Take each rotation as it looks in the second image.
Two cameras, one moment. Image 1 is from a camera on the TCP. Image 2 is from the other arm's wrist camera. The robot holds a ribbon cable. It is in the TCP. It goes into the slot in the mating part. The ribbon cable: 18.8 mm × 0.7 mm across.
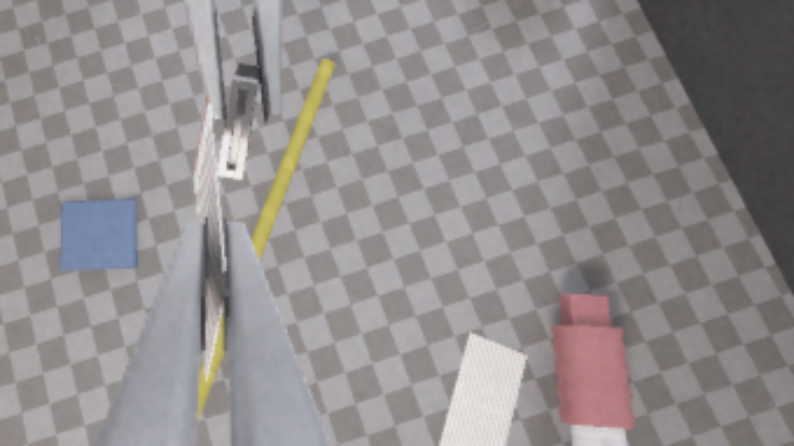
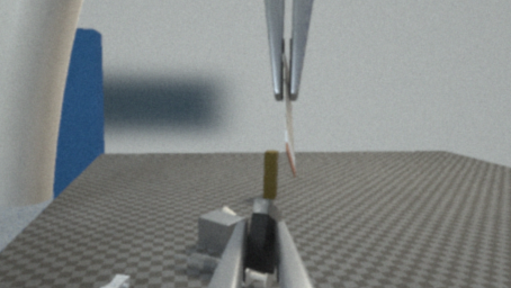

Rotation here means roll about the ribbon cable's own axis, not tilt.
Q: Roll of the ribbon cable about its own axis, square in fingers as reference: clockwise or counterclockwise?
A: Counterclockwise
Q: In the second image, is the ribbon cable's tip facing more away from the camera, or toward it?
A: Toward
